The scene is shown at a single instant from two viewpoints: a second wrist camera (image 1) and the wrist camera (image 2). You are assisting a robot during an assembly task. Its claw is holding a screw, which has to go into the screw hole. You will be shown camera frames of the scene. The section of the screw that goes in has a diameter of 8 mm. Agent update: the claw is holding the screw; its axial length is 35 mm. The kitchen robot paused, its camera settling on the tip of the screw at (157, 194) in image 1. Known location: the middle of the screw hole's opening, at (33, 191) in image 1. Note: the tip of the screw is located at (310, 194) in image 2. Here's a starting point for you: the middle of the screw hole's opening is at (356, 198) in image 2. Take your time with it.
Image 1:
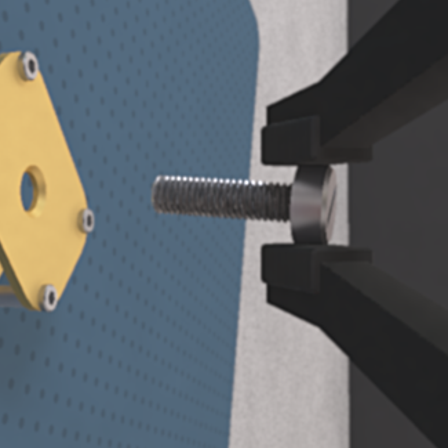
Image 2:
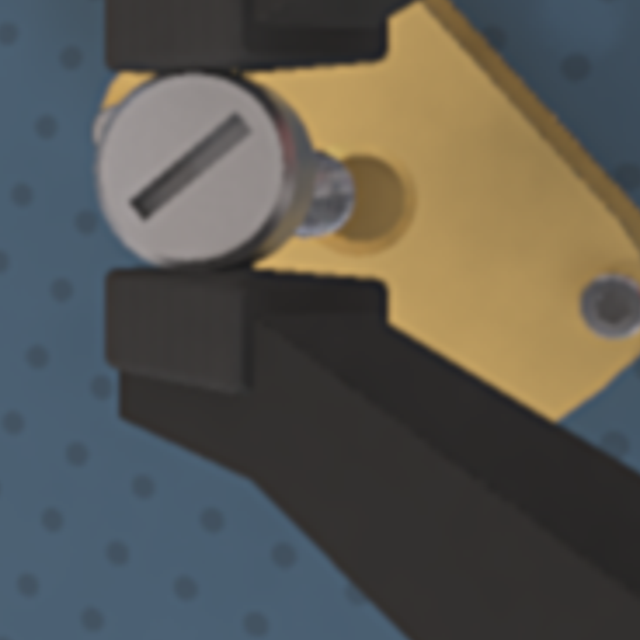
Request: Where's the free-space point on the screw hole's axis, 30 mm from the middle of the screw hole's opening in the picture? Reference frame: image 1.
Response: (158, 188)
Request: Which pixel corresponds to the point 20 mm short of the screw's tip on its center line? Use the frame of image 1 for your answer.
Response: (253, 200)
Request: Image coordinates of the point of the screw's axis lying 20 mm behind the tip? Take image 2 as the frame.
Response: (247, 179)
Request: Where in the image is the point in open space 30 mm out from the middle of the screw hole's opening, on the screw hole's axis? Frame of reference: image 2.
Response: (277, 207)
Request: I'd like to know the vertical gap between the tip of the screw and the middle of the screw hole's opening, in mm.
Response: 31.1
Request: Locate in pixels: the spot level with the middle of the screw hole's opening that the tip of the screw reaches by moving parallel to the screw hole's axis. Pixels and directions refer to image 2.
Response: (389, 186)
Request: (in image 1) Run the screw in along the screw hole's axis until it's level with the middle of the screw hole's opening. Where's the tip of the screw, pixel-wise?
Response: (26, 196)
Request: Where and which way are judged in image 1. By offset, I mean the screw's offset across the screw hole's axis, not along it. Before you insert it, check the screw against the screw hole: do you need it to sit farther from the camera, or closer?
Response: Farther
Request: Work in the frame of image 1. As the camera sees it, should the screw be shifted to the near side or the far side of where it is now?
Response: the far side
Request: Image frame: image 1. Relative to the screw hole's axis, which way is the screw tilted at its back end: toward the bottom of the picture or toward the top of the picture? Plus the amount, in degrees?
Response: 4.6° down
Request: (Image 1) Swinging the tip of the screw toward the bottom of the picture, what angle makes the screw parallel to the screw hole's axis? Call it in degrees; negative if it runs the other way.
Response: 4.6
